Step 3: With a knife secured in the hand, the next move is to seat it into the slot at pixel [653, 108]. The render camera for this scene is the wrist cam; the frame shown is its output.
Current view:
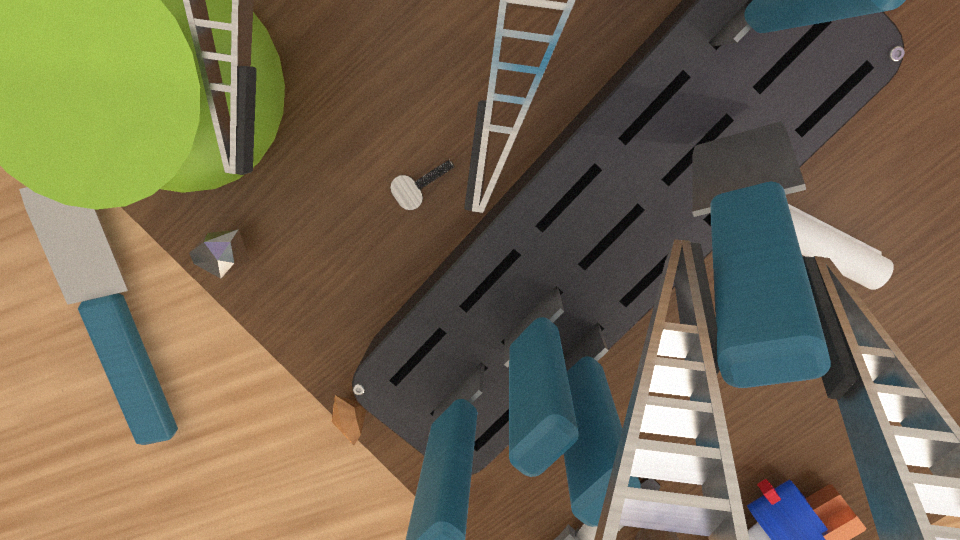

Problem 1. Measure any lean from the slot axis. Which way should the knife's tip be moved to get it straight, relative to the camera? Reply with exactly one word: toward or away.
toward
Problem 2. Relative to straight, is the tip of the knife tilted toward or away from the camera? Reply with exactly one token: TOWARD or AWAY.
AWAY
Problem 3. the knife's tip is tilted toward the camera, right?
no
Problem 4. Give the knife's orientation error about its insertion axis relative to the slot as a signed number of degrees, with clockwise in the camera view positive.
27°
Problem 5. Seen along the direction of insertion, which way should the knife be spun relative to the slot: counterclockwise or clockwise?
It should be spun counterclockwise.
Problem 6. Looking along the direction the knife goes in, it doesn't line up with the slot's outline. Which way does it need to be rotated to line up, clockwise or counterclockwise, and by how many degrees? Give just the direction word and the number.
counterclockwise 27
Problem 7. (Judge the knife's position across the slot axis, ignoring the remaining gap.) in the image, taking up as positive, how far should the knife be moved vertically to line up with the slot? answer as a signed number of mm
+2.2 mm
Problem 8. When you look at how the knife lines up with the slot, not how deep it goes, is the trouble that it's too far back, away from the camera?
Yes
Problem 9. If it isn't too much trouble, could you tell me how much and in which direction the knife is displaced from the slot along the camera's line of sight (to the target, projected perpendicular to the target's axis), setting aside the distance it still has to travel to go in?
25.4 mm away from the camera
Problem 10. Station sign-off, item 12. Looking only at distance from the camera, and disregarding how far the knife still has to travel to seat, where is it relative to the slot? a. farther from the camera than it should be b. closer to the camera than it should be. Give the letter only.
a
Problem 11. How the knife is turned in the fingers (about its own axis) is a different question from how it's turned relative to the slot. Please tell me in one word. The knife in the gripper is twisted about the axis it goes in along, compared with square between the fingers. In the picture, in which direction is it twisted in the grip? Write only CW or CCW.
CCW
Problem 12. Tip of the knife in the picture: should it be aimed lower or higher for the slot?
lower
